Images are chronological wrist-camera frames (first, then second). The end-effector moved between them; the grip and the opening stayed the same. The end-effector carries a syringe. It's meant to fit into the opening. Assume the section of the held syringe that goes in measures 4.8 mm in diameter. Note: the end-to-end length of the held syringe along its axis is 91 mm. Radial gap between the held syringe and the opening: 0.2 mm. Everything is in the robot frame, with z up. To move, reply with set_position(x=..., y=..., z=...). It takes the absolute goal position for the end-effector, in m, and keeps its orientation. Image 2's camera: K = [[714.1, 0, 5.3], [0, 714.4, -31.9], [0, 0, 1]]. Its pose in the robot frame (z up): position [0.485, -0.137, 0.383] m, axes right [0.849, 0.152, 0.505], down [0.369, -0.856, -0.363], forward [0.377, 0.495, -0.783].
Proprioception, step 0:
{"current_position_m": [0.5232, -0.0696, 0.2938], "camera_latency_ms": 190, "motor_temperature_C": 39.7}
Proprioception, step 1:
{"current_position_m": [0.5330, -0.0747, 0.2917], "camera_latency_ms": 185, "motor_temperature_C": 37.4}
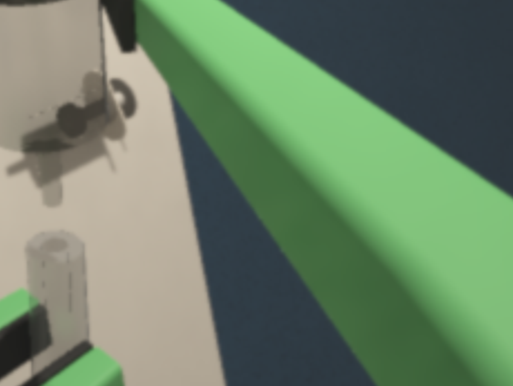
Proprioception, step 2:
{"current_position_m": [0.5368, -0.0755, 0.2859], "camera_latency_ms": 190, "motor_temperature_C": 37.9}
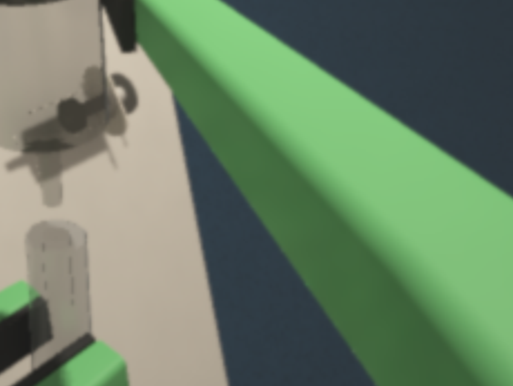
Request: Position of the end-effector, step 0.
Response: [0.5232, -0.0696, 0.2938]
